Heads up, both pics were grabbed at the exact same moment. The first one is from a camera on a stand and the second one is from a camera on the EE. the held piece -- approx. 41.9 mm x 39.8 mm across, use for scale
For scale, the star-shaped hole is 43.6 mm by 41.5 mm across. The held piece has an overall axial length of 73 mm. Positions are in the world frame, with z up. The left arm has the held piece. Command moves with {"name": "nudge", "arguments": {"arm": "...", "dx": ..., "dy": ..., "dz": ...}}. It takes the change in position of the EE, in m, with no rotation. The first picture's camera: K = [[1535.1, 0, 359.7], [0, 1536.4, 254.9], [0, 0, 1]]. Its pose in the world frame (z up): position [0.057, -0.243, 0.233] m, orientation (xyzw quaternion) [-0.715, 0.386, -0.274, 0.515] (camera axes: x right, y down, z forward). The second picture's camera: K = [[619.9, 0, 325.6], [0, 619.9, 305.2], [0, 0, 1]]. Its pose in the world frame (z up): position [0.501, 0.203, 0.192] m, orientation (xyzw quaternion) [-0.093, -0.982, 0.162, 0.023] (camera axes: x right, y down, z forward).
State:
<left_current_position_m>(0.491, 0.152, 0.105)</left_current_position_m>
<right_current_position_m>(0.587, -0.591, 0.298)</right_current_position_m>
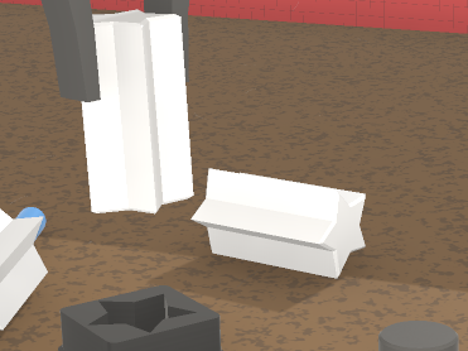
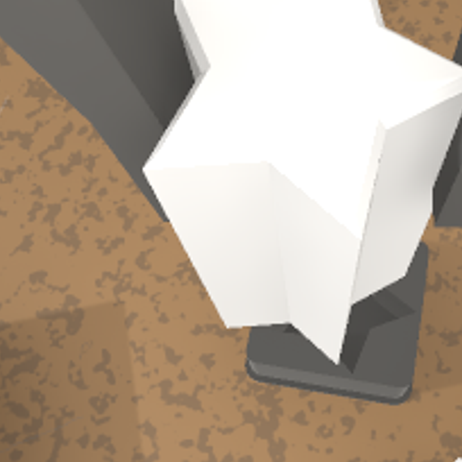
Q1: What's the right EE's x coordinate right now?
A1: 0.587 m
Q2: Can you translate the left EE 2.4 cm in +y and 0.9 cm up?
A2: {"name": "nudge", "arguments": {"arm": "left", "dx": 0.000, "dy": 0.024, "dz": 0.009}}
